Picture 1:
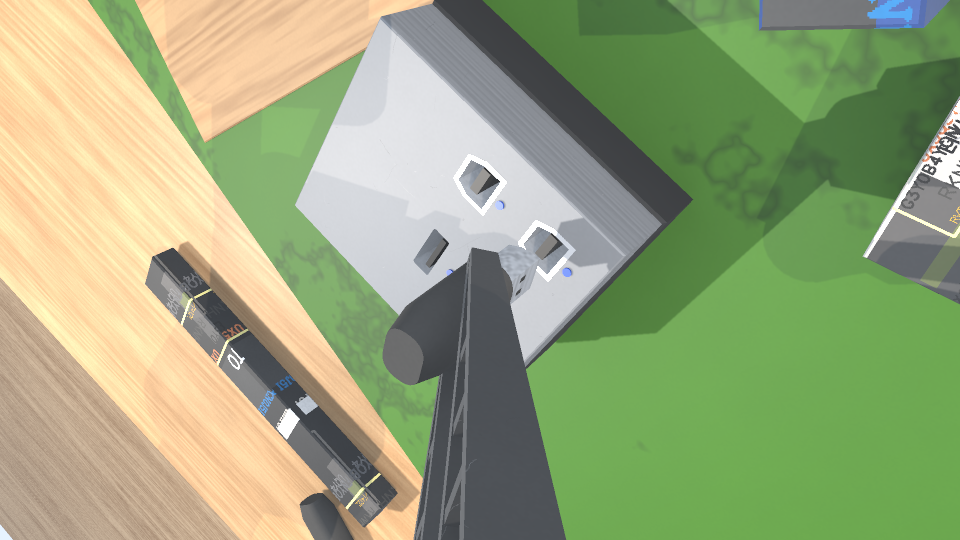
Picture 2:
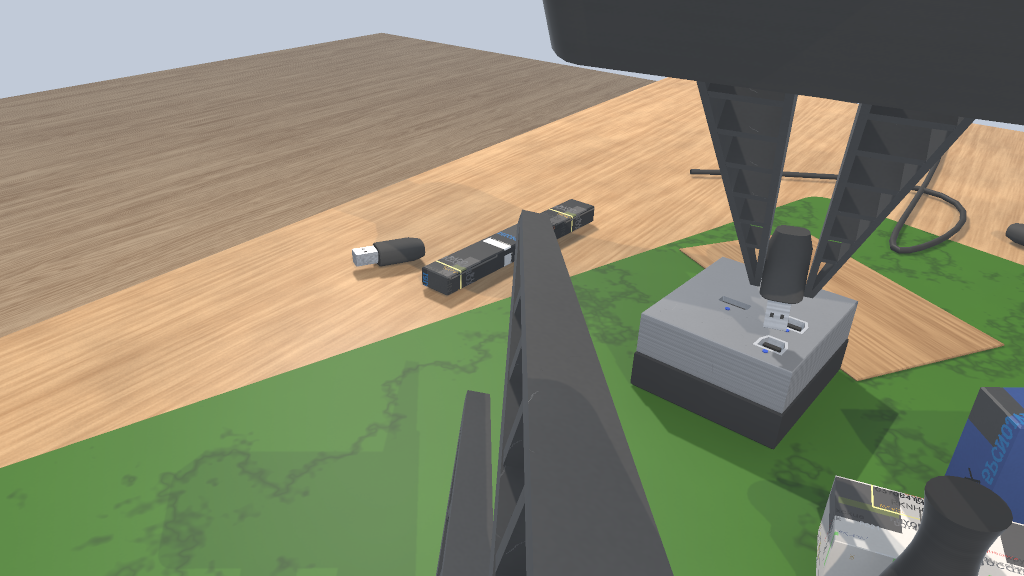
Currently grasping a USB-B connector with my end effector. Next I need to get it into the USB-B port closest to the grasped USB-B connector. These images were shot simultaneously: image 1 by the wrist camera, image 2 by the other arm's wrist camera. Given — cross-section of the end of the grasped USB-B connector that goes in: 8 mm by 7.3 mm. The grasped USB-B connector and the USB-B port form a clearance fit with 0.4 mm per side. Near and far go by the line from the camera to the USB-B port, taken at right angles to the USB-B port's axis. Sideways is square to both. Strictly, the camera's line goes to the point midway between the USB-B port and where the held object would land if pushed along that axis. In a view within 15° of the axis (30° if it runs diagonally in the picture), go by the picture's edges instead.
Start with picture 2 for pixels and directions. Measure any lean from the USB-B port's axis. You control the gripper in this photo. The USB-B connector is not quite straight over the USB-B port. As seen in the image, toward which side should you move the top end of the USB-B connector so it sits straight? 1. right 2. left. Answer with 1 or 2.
1
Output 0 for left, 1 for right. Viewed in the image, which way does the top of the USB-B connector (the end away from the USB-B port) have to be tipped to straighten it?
1
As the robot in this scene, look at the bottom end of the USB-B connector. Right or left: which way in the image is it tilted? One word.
right
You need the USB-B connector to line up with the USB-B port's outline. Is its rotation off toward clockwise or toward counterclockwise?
It's off toward counterclockwise.
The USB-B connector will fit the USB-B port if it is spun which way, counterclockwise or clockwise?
clockwise
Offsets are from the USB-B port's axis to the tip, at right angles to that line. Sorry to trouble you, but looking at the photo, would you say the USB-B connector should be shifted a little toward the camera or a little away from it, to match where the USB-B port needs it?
toward
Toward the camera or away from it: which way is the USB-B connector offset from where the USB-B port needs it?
Away
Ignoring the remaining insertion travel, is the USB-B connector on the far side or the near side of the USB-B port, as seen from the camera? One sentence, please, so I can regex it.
It is on the far side.
